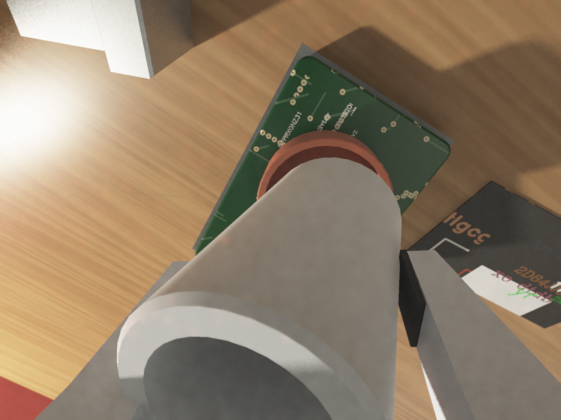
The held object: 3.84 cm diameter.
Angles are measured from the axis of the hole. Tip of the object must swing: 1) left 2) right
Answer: 1
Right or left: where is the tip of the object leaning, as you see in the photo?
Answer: right
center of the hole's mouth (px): [324, 206]
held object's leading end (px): [331, 222]
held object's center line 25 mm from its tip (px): [310, 266]
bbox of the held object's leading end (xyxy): [270, 157, 401, 278]
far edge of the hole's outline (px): [331, 258]
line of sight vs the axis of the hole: 22 degrees
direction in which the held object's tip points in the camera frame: [0.33, -0.38, 0.86]
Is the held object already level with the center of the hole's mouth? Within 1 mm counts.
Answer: no
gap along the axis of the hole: 13.2 mm
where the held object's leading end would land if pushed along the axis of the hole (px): [329, 205]
